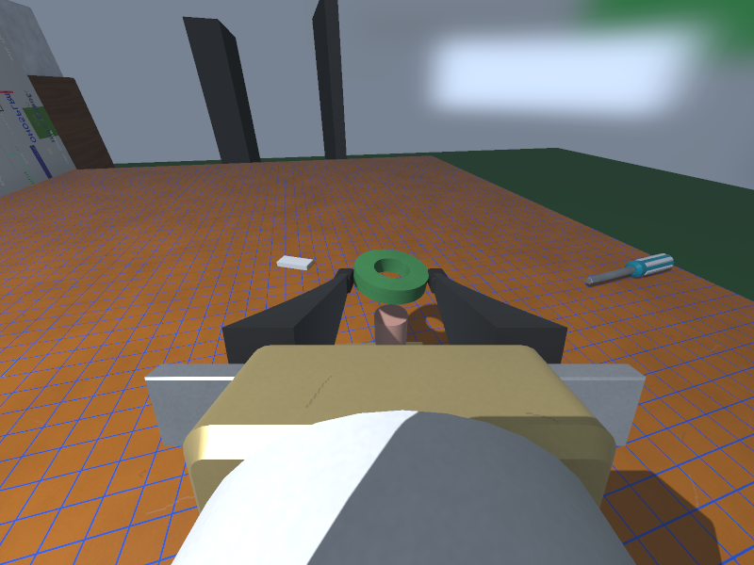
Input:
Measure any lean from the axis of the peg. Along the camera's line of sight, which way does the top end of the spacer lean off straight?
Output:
Toward the camera

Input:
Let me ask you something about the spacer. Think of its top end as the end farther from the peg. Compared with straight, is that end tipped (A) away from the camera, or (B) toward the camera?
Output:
B

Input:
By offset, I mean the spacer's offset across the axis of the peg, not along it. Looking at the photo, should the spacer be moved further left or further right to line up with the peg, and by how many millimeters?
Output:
Further right, 1.3 mm

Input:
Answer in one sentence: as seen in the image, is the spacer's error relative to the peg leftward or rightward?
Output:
Its error is leftward.

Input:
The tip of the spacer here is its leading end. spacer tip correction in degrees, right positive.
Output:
7

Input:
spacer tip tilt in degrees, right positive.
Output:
-7

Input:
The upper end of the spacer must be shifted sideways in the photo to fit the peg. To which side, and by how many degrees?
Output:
Left, 7°

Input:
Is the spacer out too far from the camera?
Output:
Yes

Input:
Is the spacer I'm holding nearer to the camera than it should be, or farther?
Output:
It's farther than it should be.

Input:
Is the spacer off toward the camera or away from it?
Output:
away
